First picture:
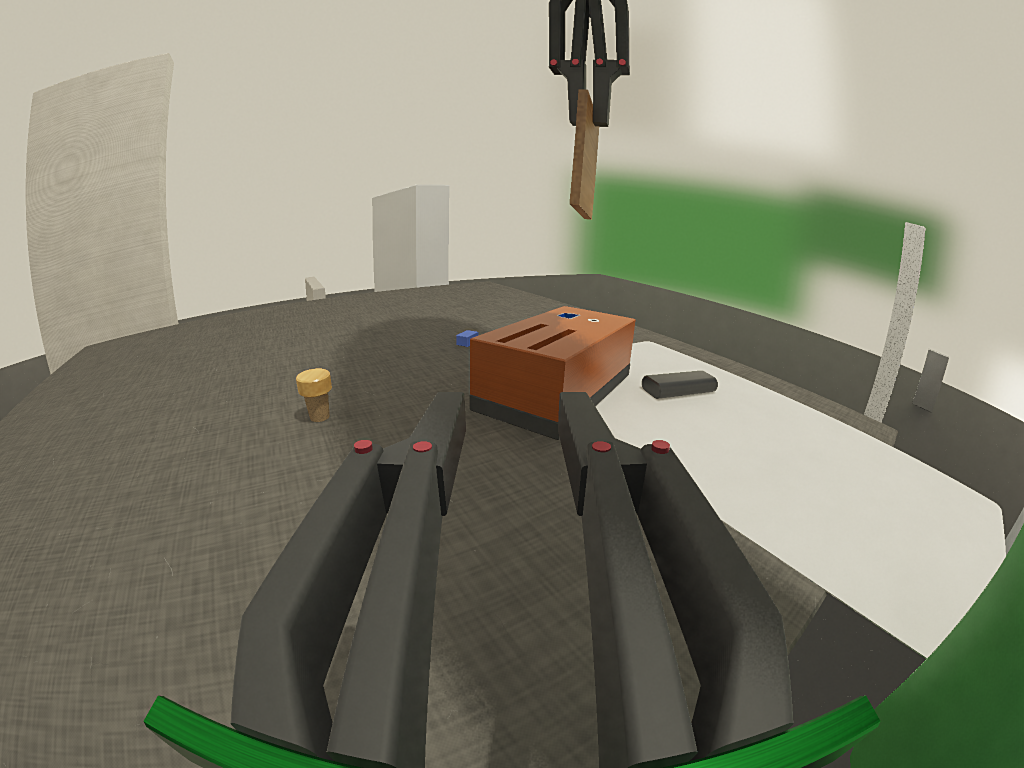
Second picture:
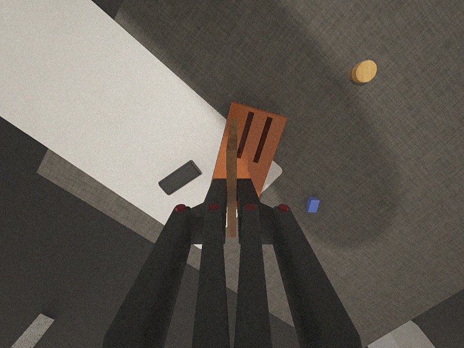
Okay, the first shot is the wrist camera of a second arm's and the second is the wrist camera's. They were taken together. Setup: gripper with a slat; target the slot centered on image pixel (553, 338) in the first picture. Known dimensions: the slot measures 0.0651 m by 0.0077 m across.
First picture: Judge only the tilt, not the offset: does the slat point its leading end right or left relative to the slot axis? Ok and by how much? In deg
Left, 2 degrees

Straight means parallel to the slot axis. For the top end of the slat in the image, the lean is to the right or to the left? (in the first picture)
right

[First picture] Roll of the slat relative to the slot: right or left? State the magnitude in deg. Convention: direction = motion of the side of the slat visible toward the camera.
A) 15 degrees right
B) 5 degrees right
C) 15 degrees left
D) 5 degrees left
A

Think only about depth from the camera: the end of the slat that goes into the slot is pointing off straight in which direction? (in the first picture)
Toward the camera

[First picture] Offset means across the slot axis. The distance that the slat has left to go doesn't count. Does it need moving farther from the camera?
Yes.

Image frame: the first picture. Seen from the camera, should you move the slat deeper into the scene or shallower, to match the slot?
Deeper
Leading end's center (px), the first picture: (581, 212)
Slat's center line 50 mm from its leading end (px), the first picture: (587, 143)
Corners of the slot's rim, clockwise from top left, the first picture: (526, 348), (568, 329), (577, 330), (536, 350)
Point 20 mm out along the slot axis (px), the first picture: (555, 312)
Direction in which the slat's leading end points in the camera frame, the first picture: [-0.09, 0.95, 0.29]
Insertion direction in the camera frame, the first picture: [-0.03, 0.92, 0.39]
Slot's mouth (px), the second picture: (244, 136)
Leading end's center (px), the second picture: (233, 151)
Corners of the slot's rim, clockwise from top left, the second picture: (248, 111), (254, 112), (240, 158), (235, 157)
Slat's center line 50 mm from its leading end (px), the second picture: (232, 177)
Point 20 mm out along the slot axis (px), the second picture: (245, 139)
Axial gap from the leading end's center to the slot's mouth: 91.9 mm
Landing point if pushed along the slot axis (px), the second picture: (233, 134)
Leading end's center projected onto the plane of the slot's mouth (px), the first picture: (573, 342)

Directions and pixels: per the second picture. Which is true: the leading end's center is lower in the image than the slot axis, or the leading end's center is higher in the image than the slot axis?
Higher

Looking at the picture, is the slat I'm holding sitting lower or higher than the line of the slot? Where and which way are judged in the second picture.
higher
